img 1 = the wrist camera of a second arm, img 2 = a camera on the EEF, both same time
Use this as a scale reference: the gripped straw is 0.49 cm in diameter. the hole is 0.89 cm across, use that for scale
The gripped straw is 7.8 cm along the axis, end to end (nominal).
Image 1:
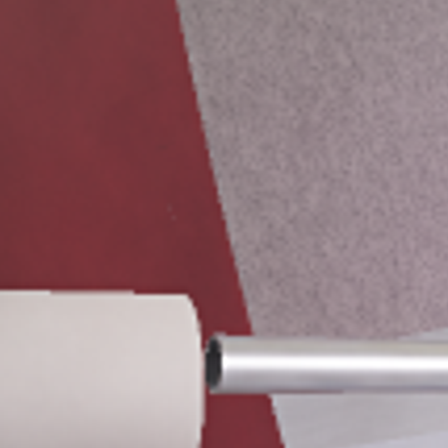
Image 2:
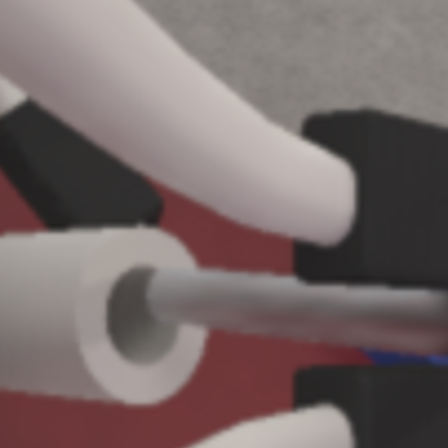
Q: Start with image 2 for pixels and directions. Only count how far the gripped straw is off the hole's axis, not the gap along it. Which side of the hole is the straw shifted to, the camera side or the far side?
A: The far side, 1 mm.

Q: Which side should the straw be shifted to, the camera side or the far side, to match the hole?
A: The camera side, 1 mm.

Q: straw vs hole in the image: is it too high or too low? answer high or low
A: high

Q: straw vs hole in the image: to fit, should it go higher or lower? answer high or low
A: low

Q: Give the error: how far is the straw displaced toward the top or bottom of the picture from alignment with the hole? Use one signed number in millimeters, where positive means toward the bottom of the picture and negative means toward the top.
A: -2 mm

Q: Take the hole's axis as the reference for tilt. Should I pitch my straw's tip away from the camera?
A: Yes.

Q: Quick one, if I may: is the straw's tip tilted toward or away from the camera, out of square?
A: Toward

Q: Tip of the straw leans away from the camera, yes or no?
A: No

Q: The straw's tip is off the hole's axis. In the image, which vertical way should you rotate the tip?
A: Down

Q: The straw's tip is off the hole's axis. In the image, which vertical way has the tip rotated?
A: Up
